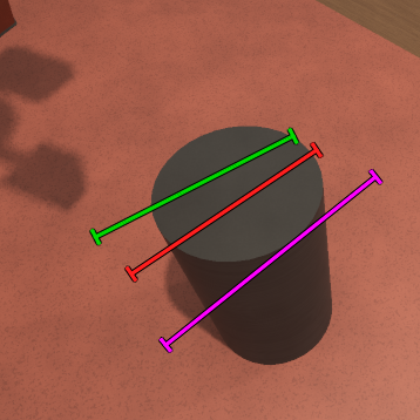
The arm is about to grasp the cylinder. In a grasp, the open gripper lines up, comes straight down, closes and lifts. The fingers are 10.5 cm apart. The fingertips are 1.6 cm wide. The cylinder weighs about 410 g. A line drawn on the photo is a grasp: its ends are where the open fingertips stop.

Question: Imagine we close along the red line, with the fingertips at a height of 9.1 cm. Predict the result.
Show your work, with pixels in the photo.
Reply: Open fingertips: (131, 273) and (316, 150)
Way in: clear.
The fingers overlap it by 2.9 cm from their tips.
Width at the pads: 6.8 cm
Once gripped, the pads press on it about 10° from head-on.
Weight: about 410 g
Center of mass: (260, 259), 1.5 cm horizontally from the middle of where it's gripped
The pads can hold that.
Answer: It's held firmly, and lifts cleanly.
